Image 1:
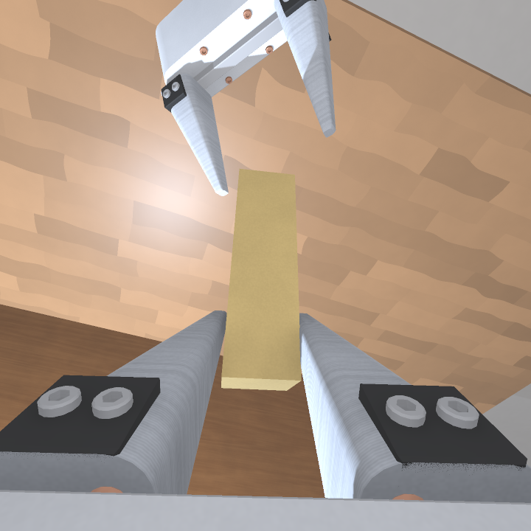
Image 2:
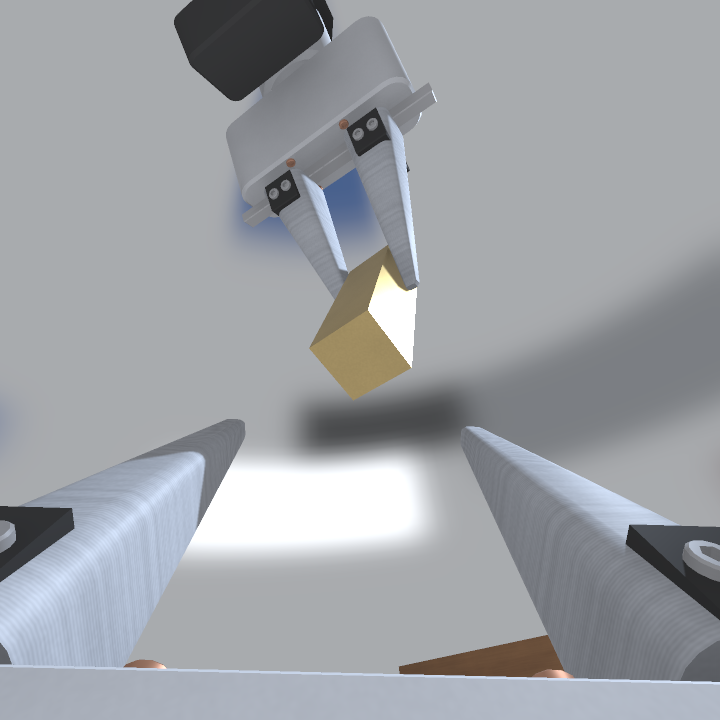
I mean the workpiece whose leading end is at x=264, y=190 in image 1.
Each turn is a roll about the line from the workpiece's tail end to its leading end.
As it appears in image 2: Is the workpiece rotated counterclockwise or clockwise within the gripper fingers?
counterclockwise
